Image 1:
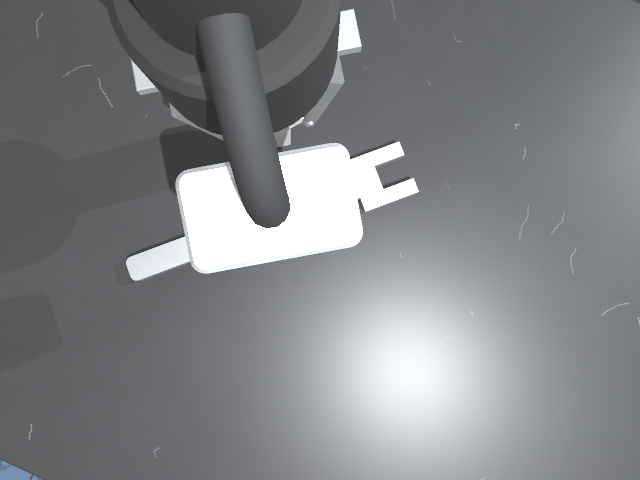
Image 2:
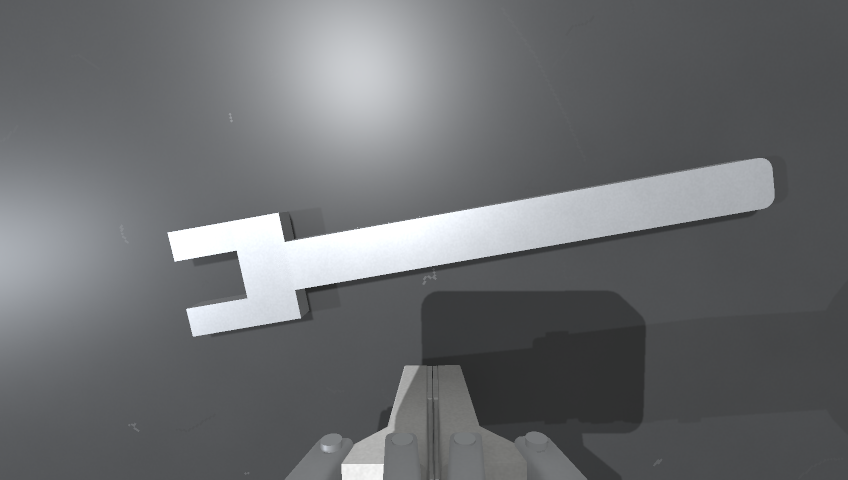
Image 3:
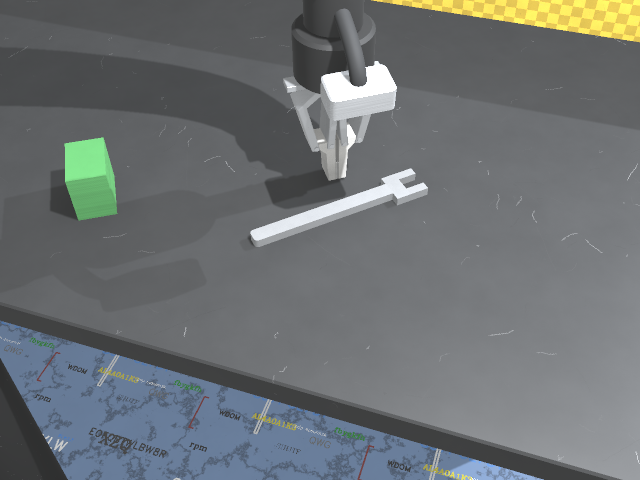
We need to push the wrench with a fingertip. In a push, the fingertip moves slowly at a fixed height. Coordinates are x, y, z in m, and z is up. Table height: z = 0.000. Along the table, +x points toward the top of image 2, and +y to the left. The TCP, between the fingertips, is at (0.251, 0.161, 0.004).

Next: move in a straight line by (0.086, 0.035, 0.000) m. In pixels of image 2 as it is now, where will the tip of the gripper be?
(318, 130)

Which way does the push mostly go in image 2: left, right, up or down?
up

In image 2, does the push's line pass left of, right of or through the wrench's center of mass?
Left of it

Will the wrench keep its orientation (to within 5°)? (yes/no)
no
